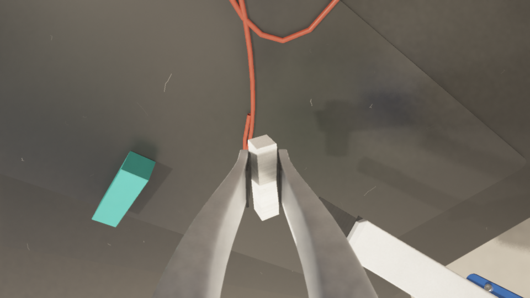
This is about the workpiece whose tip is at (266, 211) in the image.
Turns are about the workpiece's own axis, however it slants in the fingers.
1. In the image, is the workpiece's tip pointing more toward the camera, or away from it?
away
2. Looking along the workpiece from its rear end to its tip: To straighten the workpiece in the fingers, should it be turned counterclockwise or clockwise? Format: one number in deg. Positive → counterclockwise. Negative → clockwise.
-26
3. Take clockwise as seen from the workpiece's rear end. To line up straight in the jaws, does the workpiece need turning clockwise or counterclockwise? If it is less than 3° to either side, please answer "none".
clockwise
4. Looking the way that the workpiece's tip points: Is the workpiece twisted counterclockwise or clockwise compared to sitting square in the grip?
counterclockwise
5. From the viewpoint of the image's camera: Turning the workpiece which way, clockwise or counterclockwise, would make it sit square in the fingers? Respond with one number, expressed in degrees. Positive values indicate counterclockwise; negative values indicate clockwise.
-26
